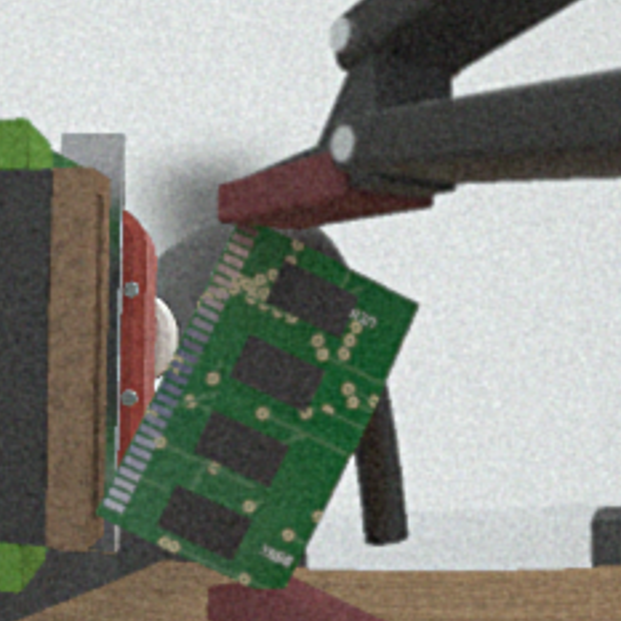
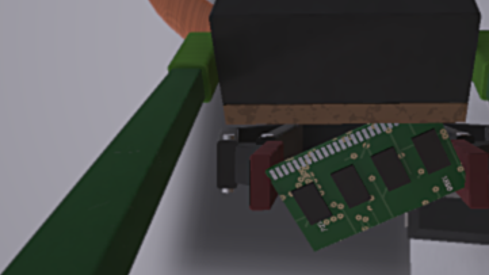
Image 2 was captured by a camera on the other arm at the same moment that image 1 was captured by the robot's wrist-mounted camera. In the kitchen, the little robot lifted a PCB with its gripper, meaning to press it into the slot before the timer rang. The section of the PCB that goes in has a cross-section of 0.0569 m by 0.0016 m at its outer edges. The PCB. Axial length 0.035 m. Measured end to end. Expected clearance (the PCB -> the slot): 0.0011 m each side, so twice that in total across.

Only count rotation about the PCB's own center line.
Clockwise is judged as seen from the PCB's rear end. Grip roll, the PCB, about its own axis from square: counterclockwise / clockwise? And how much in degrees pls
4 degrees clockwise
